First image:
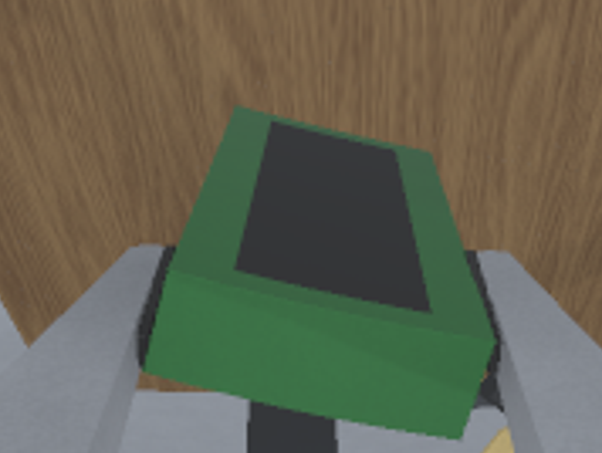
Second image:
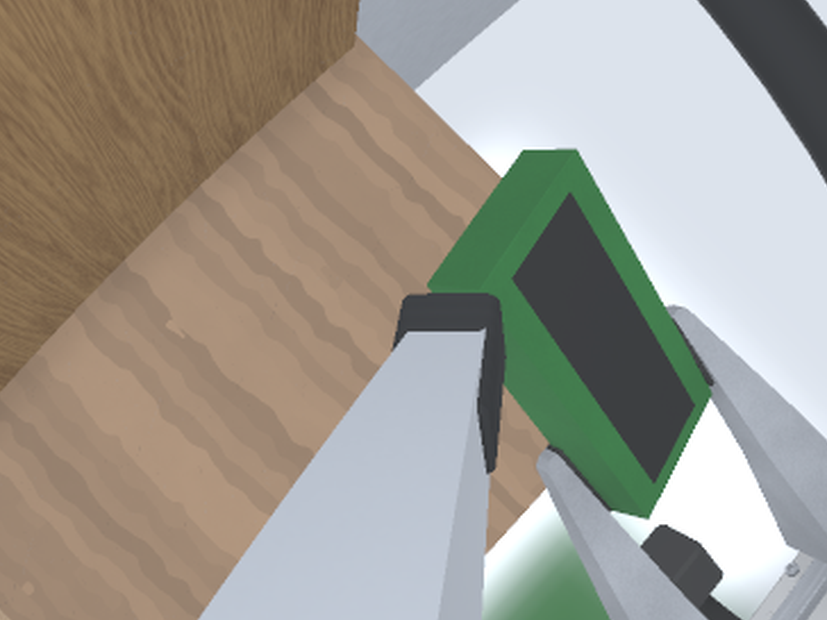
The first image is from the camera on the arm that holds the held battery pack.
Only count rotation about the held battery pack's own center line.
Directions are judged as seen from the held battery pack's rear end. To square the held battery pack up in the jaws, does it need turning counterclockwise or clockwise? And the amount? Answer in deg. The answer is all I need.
counterclockwise, 13°

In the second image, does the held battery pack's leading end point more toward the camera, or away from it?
toward
